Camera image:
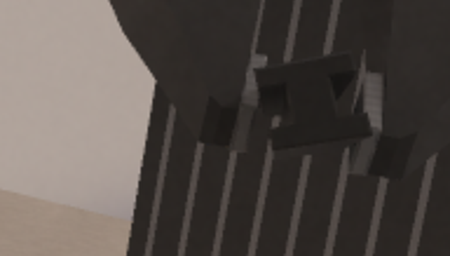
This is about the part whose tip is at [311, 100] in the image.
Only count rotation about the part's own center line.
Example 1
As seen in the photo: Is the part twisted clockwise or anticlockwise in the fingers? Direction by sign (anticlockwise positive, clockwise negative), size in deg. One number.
23.0
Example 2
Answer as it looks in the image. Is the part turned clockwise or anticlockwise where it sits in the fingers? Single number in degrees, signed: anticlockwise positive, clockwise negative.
23.0
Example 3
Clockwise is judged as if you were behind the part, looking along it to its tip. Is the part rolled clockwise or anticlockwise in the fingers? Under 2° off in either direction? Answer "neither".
clockwise
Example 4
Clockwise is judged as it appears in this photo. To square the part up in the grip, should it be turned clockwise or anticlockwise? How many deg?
clockwise, 23.0°
